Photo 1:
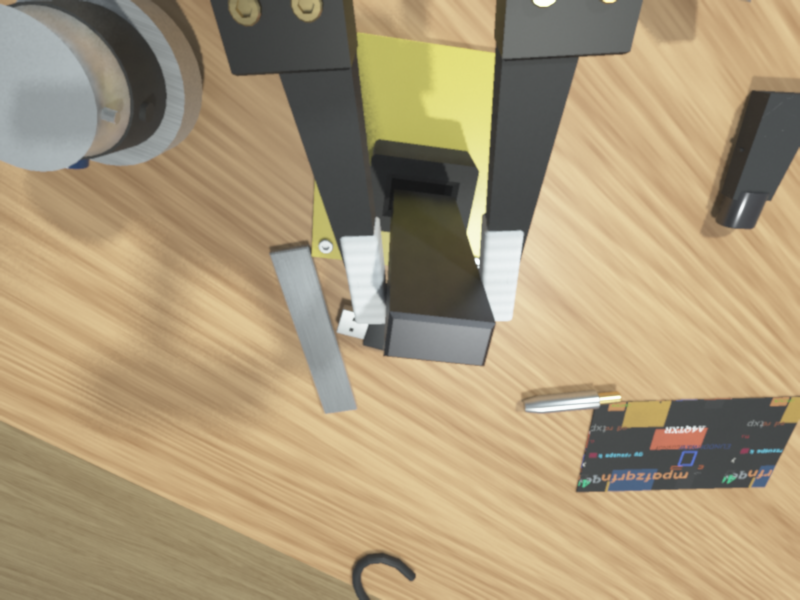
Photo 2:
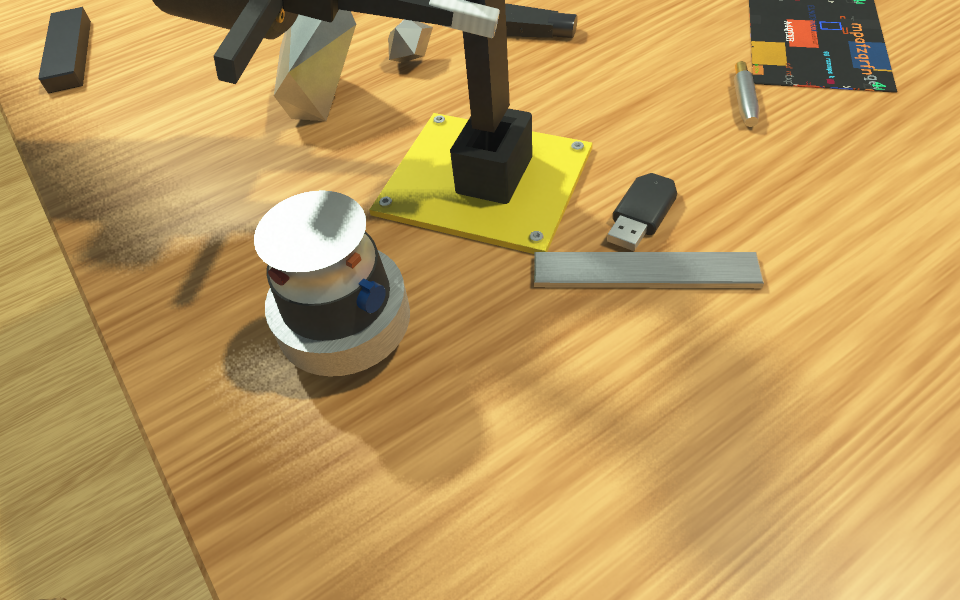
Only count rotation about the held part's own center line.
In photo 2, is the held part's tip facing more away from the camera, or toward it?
away
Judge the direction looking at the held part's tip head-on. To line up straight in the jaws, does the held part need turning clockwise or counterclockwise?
clockwise
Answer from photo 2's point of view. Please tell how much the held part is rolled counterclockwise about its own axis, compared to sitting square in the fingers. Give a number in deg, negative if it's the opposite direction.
-11
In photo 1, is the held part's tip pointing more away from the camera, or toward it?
away
